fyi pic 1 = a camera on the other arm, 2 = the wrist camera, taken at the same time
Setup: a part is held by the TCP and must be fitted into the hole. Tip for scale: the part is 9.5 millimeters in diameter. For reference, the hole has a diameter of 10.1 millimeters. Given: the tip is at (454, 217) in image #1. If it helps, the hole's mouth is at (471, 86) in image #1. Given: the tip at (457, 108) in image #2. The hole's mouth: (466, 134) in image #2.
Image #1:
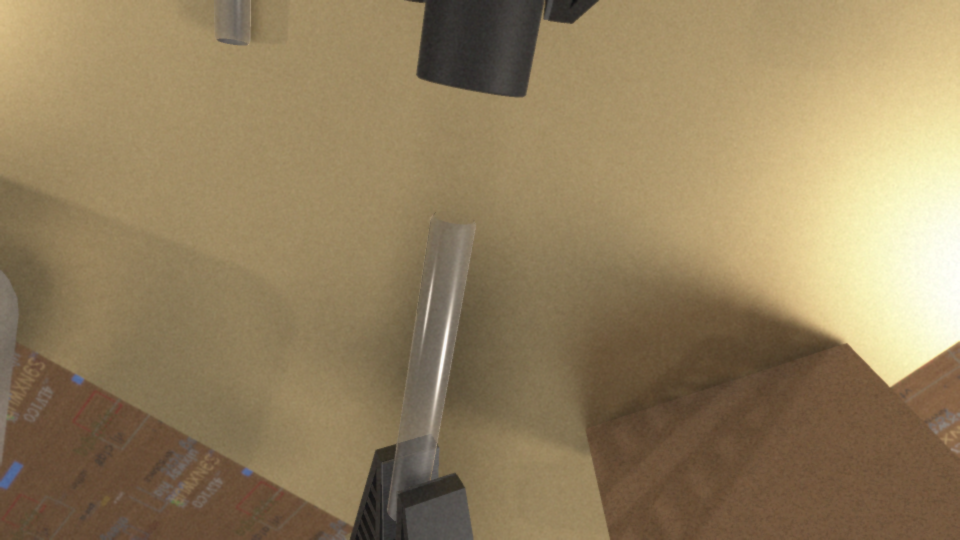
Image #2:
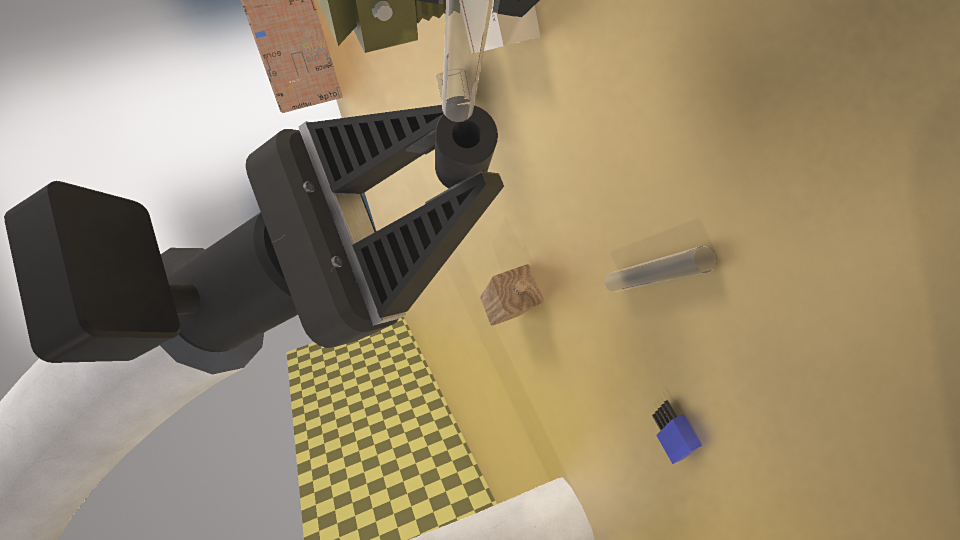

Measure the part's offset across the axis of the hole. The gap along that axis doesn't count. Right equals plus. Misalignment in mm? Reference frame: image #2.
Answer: -4.1 mm

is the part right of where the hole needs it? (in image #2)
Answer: no

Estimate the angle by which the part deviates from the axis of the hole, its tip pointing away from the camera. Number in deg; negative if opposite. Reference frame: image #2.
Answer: 0
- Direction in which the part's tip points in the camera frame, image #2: [-0.09, 0.10, 0.99]
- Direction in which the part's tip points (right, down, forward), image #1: [0.18, -0.92, -0.35]
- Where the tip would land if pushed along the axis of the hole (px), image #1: (475, 89)
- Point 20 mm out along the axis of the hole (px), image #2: (470, 113)
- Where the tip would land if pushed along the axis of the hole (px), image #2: (454, 135)
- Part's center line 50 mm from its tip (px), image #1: (421, 419)
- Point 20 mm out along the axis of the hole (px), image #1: (455, 185)

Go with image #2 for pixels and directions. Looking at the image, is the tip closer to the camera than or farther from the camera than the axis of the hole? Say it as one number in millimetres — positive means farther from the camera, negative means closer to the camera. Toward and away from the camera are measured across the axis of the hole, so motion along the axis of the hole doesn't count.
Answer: -1.3

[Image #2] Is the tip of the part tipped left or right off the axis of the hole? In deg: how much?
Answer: 0°
